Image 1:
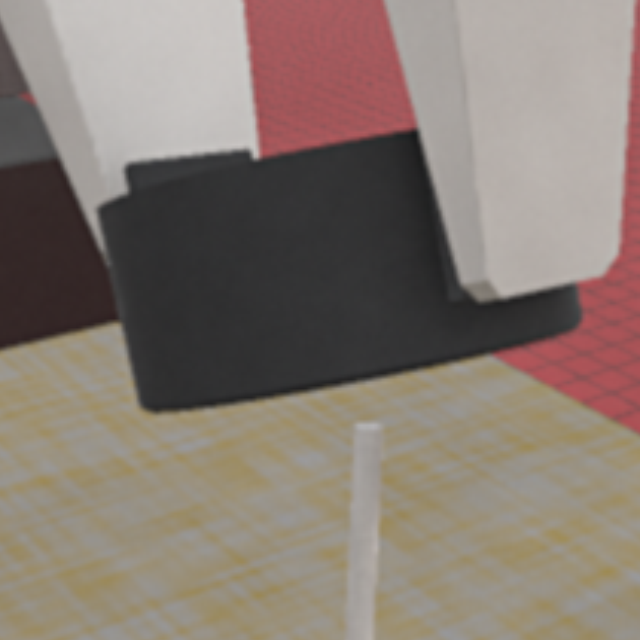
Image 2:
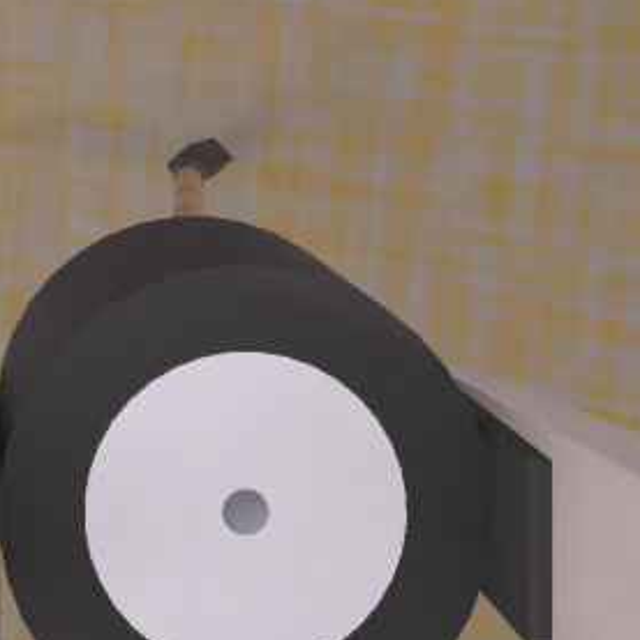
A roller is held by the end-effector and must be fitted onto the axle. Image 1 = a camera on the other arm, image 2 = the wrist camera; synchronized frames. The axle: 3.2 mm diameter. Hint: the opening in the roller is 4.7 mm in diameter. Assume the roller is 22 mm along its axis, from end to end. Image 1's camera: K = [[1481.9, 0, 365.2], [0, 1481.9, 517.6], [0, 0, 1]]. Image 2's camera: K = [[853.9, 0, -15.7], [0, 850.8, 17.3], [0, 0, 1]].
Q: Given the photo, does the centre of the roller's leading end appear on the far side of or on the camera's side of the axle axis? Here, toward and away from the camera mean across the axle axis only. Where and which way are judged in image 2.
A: camera's side
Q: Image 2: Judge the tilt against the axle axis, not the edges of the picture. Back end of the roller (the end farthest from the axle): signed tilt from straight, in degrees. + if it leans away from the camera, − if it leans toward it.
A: -6.6°
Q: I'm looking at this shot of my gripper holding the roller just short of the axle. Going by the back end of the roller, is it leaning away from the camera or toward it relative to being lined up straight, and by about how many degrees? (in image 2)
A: Toward the camera, 6.6°
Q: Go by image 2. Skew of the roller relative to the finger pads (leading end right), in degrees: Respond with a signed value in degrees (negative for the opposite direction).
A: 0.0
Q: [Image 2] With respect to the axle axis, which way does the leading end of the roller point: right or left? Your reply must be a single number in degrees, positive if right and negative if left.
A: -13.1
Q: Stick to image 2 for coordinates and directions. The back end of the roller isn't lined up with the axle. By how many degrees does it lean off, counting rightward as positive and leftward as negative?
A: +13.1°
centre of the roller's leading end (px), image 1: [361, 368]
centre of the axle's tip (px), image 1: [369, 426]
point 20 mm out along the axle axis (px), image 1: [377, 245]
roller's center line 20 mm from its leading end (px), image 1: [326, 185]
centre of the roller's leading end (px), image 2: [192, 410]
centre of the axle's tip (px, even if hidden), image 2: [194, 395]
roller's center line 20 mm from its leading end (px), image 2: [239, 501]
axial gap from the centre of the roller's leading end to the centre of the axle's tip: 6.7 mm
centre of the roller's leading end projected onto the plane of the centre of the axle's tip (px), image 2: [191, 382]
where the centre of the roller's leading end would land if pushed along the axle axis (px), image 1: [358, 428]
